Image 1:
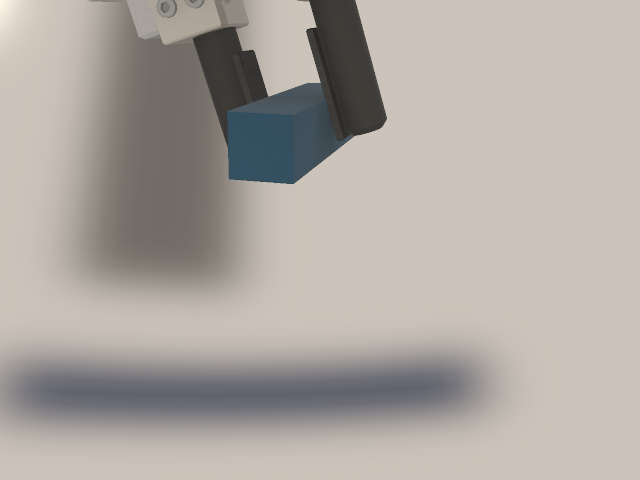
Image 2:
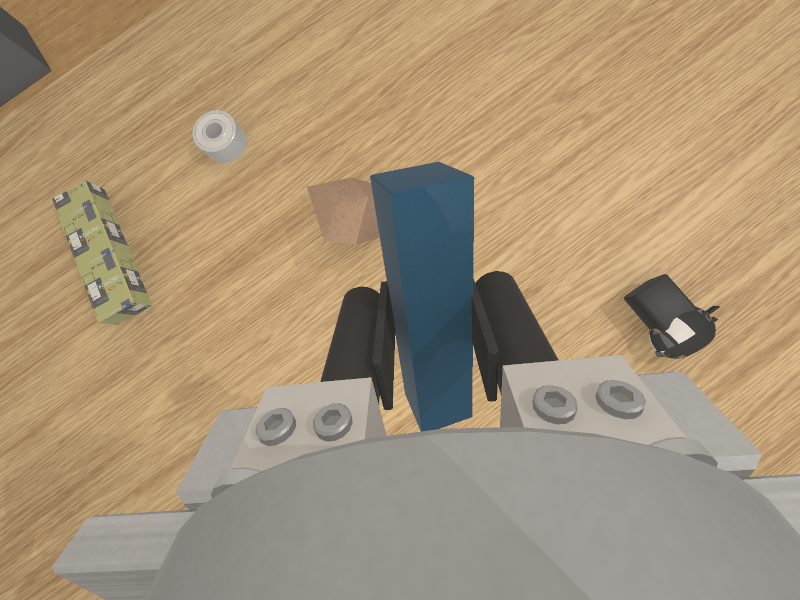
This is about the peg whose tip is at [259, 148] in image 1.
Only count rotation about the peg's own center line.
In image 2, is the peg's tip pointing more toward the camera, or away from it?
away
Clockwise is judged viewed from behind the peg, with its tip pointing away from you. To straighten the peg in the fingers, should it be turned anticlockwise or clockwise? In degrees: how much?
clockwise, 18 degrees
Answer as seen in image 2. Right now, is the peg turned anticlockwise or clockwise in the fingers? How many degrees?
anticlockwise, 18 degrees
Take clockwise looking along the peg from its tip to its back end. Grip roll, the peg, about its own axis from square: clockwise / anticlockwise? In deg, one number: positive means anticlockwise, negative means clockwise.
-18
